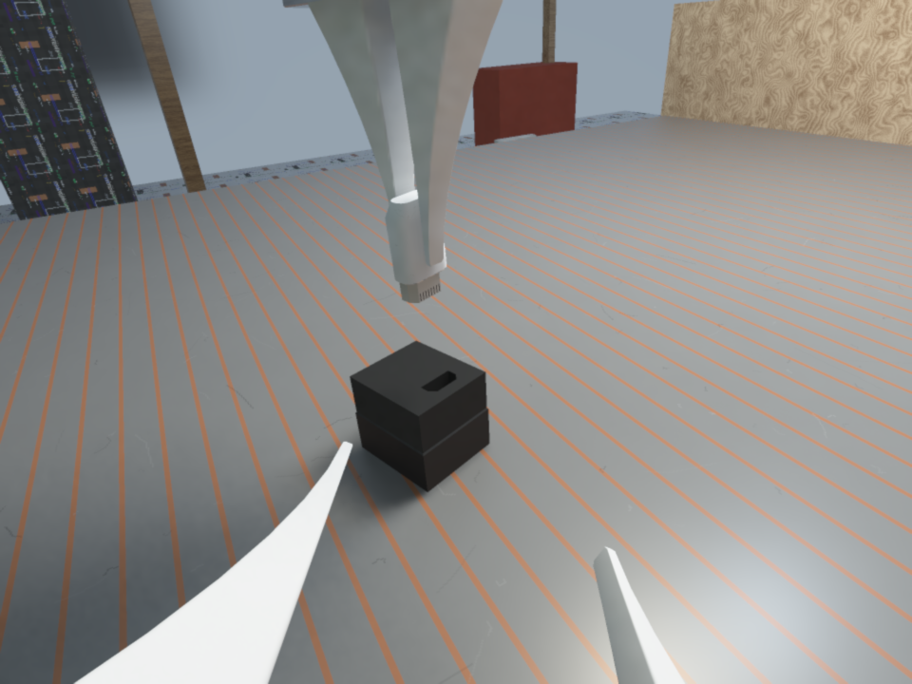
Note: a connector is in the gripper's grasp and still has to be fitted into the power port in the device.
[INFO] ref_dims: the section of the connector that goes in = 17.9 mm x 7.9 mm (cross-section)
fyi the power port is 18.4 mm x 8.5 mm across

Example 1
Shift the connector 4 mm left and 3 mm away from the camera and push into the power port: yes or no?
No. That move goes the wrong way. Tilt the connector's rear end 2° away from the camera, pivoting on its tip. Shift the connector 4 mm right and 3 mm away from the camera. Then push it straight in.

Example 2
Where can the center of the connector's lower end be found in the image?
(424, 294)

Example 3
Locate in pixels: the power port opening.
(440, 381)

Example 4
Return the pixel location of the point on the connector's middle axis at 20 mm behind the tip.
(418, 250)

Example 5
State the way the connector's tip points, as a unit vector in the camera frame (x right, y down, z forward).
[0.07, 0.83, 0.55]

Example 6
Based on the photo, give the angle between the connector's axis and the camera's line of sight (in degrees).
63

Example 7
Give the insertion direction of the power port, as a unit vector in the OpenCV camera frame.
[0.05, 0.86, 0.51]

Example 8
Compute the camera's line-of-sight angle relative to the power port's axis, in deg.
56

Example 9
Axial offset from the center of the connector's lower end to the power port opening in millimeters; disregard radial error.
47 mm

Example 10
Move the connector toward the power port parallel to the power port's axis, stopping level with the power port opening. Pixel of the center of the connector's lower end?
(433, 386)

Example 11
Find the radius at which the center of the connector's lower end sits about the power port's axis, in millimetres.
5

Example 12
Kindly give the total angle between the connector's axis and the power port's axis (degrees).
3
